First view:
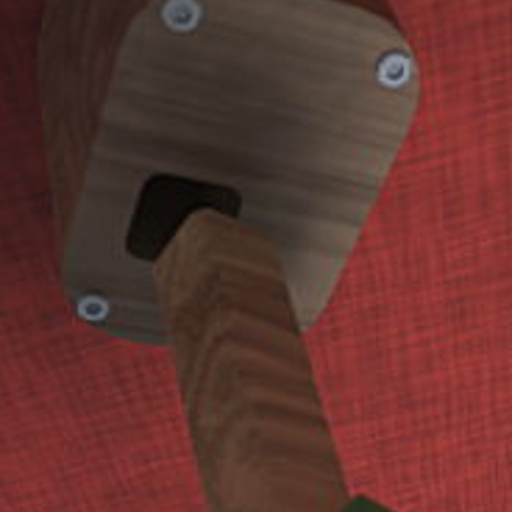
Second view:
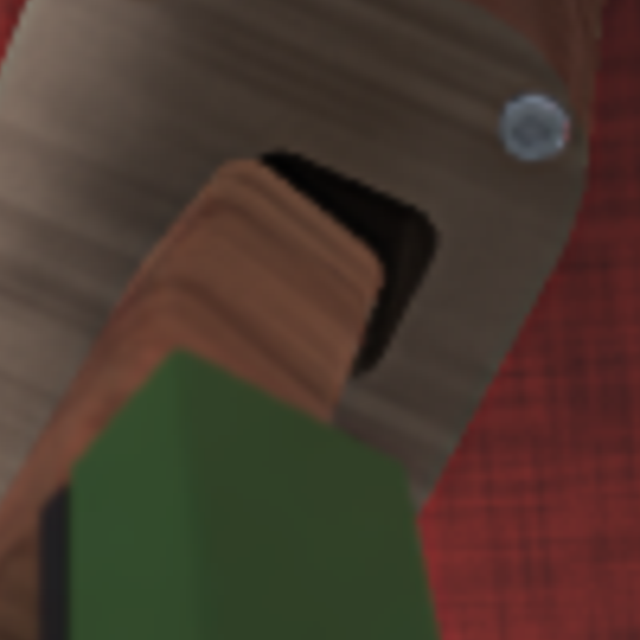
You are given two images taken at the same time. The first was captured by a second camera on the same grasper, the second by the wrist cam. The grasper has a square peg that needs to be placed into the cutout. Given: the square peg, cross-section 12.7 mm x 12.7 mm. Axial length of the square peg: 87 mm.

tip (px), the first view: [213, 256]
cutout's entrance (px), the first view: [183, 223]
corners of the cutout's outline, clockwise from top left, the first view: [146, 169], [247, 190], [216, 273], [120, 255]
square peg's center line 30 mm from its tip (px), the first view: [260, 435]
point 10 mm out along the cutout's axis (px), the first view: [193, 272]
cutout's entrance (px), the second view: [314, 266]
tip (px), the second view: [256, 280]
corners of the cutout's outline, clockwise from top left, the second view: [260, 138], [451, 222], [366, 389], [181, 308]
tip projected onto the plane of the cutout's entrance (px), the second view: [268, 243]
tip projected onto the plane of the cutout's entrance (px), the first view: [207, 229]

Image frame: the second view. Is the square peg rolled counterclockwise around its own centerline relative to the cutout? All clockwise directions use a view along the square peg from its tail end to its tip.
no

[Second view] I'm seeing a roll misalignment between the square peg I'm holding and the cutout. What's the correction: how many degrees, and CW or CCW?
14° CCW

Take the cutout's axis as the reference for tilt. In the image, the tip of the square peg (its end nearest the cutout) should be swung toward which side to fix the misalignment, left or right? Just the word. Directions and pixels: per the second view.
left

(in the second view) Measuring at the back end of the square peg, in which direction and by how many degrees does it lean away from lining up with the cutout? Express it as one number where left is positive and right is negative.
+3°

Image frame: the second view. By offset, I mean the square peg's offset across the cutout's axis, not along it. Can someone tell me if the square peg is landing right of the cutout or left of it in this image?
It's landing left of it.

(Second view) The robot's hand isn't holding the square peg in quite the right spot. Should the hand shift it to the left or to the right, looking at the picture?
It should shift it to the right.

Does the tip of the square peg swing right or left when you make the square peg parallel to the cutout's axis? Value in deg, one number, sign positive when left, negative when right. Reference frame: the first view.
-1

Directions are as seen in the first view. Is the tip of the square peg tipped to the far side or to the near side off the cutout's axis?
near side
